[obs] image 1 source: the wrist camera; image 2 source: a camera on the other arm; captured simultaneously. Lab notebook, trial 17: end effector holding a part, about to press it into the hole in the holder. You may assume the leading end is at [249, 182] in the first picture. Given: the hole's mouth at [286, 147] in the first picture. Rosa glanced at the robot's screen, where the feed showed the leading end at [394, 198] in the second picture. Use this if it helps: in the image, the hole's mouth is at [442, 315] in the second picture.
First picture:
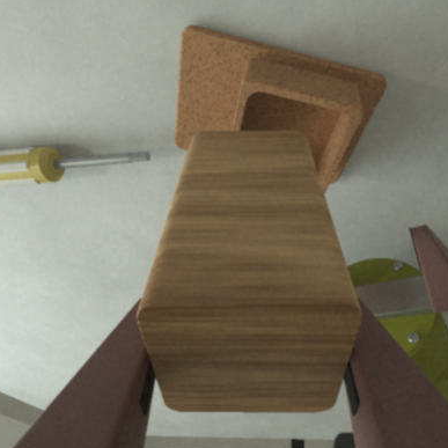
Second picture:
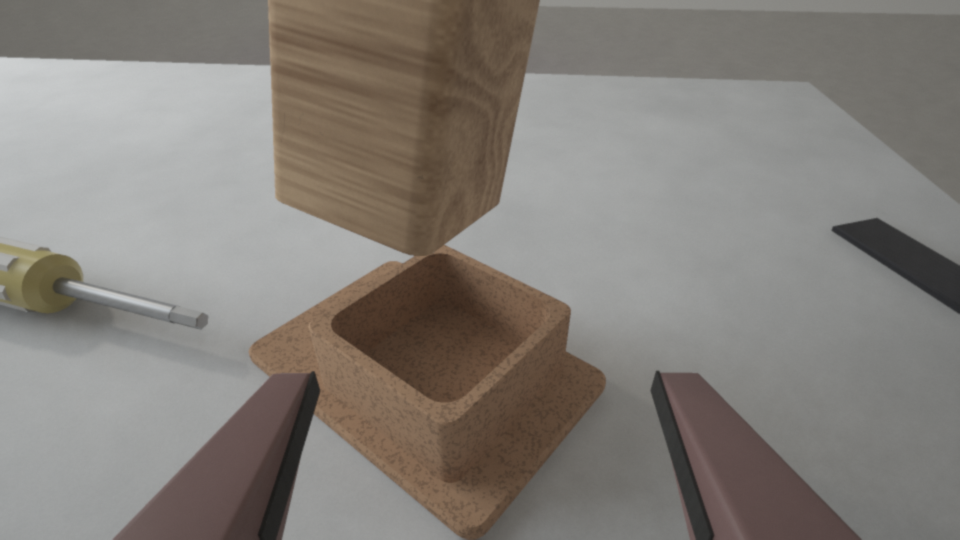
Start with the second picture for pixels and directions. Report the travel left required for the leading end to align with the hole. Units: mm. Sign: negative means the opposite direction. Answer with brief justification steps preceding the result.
Leading end at [394, 198], hole at [442, 315]
Gap along the axis ≈ 29.4 mm
Pushed straight in, it lands at [404, 293]
Its miss has a component of 35.3 px left
Scale that way ≈ 3.76 px/mm
Offset = 35.3 / 3.76 = 9.4 mm
So: -9.4
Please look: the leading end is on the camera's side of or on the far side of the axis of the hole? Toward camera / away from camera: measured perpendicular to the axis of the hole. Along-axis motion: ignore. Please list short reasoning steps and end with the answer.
The second picture: leading end at [394, 198], hole at [442, 315]
The first picture: leading end at [249, 182], hole at [286, 147]
Let g be the gap along the axis, d the offset away from the second picture's camera, and s the offset to the right in the second picture
s ≈ -9.4 mm
In the second picture it looks 28.8 mm out along the axis: 0.75 g + 0.66 d + 0.03 s = 28.8
In the first picture it looks 13.2 mm out along the axis: 0.56 g - 0.7 d - 0.46 s = 13.2
Solving: g = 29.3 mm, d = 10.8 mm
So: far side
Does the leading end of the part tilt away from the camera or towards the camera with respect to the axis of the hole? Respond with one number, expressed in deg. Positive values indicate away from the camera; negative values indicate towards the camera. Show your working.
If it were straight, the part would be seen about 61° from end-on
It's seen about 65° from end-on
Its back end leans 65 - 61 = 4° away from the camera, so its leading end points towards the camera
So: -4
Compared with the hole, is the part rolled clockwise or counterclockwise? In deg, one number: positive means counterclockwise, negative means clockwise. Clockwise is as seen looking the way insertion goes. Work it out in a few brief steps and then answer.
Across its leading end, its midline runs from [327, 173] to [469, 226]
Matched to the hole, that would run from [340, 169] to [458, 233]
So it's rolled about 13° counterclockwise
So: 13
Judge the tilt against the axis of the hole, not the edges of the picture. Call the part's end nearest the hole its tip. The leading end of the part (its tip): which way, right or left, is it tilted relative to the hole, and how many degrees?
Left, 10°
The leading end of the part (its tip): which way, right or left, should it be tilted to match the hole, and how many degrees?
Right, 10°
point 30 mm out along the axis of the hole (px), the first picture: [284, 192]
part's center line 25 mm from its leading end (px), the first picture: [249, 221]
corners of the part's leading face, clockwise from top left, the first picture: [189, 130], [308, 130], [298, 224], [200, 225]
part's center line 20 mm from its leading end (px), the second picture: [402, 116]
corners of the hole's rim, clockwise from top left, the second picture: [320, 323], [438, 248], [559, 308], [447, 411]
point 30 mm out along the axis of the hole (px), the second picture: [436, 216]
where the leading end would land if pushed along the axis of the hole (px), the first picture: [255, 139]
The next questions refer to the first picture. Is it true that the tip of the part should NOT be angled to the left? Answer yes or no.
yes
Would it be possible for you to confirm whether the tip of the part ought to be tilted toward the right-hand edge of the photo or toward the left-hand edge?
It ought to be tilted toward the right-hand edge.
